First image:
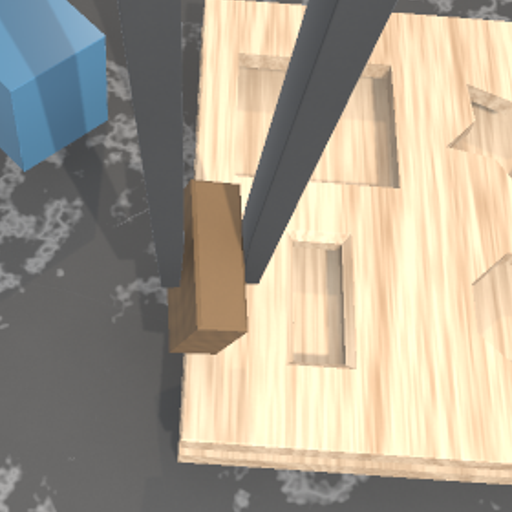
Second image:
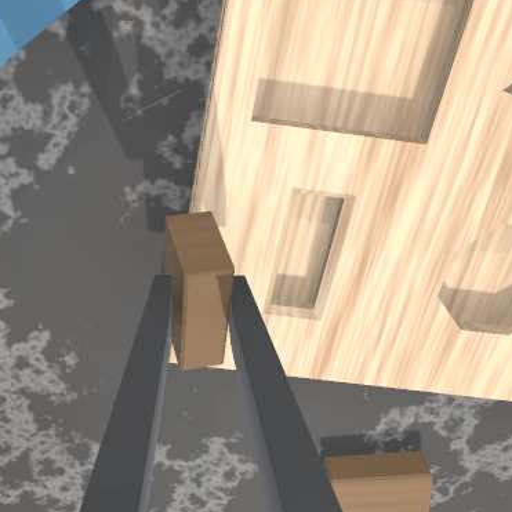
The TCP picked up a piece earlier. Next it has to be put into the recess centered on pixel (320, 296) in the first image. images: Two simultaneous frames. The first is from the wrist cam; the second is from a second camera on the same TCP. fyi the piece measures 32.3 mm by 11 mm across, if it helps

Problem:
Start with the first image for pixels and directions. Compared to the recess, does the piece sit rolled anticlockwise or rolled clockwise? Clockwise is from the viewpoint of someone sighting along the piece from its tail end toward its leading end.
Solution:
Anticlockwise

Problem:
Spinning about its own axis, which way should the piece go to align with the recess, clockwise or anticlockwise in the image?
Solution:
It should go clockwise.

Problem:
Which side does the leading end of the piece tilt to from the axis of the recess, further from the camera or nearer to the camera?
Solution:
Further

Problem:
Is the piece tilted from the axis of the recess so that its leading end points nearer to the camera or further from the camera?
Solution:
Further

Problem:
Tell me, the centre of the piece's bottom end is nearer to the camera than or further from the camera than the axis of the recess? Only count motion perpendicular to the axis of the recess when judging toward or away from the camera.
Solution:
Nearer

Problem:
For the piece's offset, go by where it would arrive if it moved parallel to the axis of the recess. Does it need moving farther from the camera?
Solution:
Yes.

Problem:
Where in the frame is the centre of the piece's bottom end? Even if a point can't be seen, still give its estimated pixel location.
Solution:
(189, 285)

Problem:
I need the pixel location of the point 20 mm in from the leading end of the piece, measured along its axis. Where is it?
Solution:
(218, 255)

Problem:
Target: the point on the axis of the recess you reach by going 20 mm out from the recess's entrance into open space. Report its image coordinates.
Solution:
(339, 247)

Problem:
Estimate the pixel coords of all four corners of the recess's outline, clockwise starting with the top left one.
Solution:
(294, 235), (343, 239), (347, 361), (294, 357)

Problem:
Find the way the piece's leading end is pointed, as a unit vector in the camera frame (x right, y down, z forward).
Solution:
[-0.29, 0.18, 0.94]

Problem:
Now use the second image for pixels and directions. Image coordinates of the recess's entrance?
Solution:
(306, 257)

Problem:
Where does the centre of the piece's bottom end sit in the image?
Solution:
(185, 261)

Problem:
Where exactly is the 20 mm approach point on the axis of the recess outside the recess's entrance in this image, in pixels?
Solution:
(322, 300)

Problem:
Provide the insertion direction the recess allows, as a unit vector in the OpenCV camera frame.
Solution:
[0.01, -0.45, 0.89]

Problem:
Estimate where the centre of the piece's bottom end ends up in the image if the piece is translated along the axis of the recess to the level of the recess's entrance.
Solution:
(185, 252)

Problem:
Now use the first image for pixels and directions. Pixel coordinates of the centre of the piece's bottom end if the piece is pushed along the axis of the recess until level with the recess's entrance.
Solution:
(187, 297)

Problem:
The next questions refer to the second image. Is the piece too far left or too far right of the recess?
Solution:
left

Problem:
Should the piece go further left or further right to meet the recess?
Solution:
right
